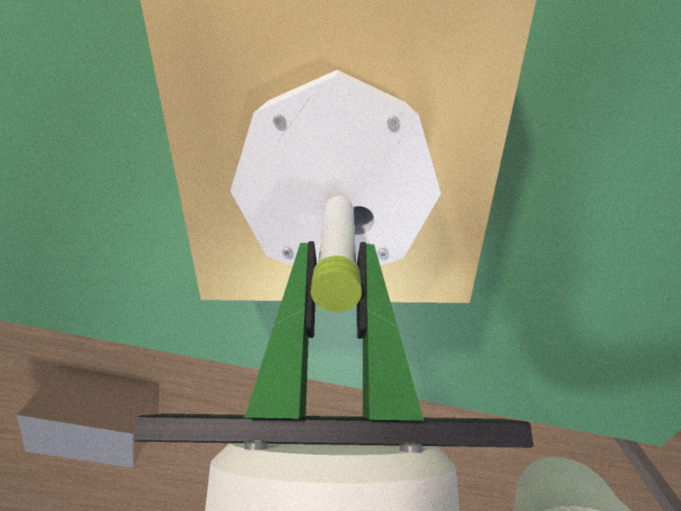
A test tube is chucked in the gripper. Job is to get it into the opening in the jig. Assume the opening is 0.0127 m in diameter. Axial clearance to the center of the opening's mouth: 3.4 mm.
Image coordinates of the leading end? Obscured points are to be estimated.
(339, 208)
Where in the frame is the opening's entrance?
(358, 220)
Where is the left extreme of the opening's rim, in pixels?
(342, 221)
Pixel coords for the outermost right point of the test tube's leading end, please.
(352, 208)
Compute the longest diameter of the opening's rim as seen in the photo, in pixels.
31 px
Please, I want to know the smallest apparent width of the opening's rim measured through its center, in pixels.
29 px
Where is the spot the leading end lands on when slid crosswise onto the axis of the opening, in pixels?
(358, 224)
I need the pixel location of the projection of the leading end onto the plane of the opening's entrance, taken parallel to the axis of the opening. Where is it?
(339, 205)
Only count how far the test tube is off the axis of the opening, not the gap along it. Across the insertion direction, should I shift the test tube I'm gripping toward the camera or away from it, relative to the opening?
I should shift it away from the camera.
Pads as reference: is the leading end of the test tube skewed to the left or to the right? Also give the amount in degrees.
Right, 1 deg
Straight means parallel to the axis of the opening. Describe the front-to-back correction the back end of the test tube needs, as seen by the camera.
Leaning toward the camera
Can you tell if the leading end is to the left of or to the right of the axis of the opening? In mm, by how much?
Left, 8 mm
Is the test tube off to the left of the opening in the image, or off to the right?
It's off to the left.
